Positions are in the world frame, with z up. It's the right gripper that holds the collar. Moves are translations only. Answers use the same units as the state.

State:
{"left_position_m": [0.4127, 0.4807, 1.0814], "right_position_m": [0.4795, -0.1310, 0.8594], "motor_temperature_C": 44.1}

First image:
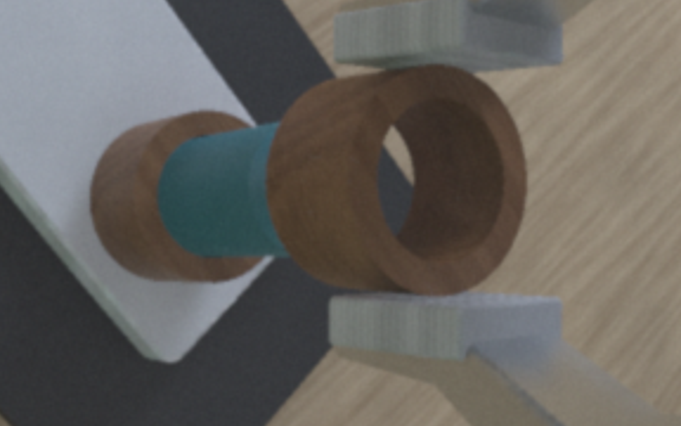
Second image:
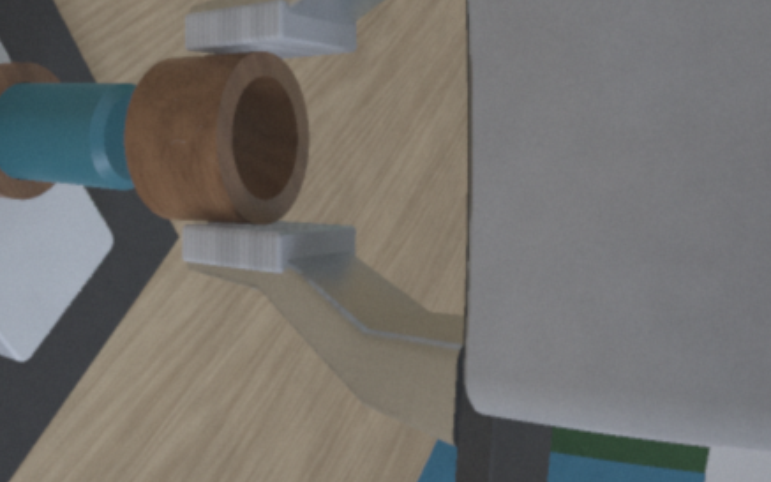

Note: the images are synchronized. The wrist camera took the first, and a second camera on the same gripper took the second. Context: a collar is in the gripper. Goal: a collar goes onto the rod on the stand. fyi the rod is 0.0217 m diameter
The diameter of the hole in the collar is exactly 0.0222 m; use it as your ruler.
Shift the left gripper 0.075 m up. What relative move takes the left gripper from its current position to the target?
[0.0000, 0.0000, 0.0750]
